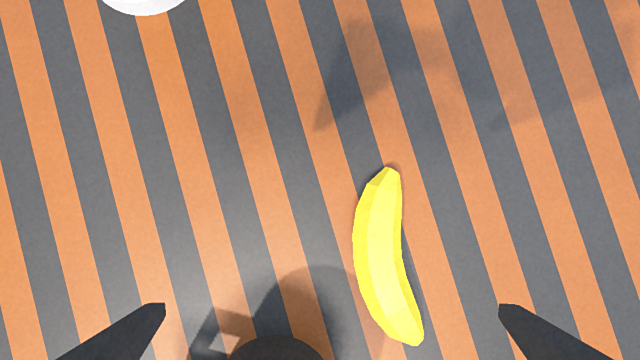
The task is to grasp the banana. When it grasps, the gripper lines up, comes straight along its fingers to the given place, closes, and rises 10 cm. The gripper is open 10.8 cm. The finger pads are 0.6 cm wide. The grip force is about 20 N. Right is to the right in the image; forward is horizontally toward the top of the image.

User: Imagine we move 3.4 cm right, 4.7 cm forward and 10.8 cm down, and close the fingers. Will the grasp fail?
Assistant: Yes.

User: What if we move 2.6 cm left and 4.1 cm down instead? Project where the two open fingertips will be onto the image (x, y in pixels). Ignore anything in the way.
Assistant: [145, 281] and [392, 282]

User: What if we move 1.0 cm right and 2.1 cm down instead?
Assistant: [216, 292] and [498, 293]

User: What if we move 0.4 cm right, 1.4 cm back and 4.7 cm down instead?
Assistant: [217, 310] and [457, 311]

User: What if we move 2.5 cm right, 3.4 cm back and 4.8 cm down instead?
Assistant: [265, 354] and [505, 355]
